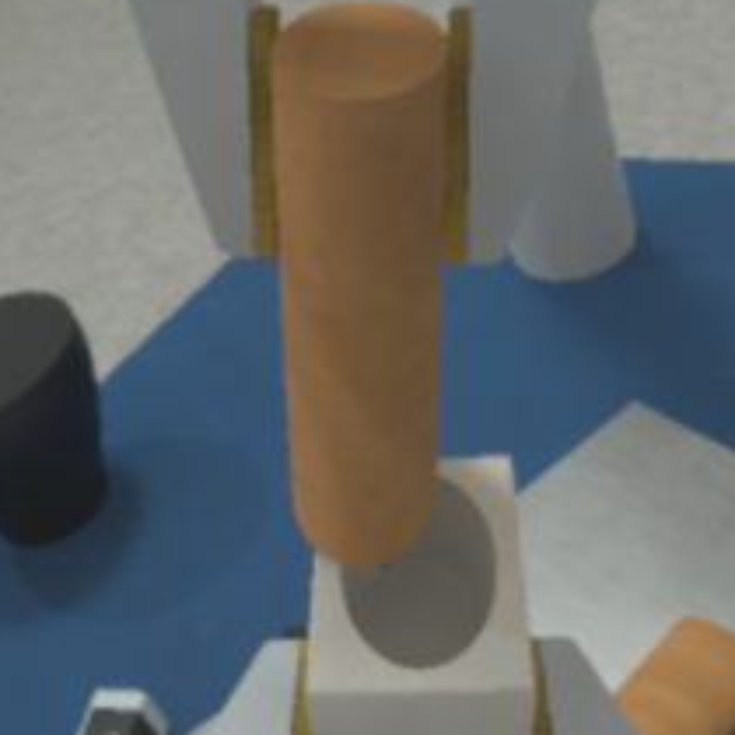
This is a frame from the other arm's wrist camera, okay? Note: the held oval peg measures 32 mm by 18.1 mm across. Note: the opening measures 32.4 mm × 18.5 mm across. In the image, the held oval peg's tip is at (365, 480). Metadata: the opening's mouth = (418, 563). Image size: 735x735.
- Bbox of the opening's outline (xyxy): [340, 473, 497, 668]
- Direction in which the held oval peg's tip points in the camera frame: [-0.02, 0.91, 0.41]
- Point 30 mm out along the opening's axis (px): (415, 362)
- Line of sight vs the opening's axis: 43°
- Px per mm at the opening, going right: 8.5
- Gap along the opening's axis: 1.4 mm
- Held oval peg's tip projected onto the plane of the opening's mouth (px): (365, 488)
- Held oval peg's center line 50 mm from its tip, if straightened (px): (349, 117)
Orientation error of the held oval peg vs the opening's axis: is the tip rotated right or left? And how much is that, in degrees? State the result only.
Left, 1°
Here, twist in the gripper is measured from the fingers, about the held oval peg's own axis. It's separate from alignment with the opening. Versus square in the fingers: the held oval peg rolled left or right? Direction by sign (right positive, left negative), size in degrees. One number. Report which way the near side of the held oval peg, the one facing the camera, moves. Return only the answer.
3
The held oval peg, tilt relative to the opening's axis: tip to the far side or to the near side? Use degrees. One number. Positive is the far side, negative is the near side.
-3
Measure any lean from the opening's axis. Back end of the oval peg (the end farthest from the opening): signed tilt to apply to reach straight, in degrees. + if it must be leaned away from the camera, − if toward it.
-3°
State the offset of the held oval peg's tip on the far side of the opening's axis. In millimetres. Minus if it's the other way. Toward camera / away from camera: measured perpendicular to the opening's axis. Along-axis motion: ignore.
13.4
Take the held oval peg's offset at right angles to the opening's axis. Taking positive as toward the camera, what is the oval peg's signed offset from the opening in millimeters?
-13.4 mm
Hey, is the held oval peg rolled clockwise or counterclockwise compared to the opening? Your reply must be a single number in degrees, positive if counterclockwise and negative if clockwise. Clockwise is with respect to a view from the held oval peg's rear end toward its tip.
-1
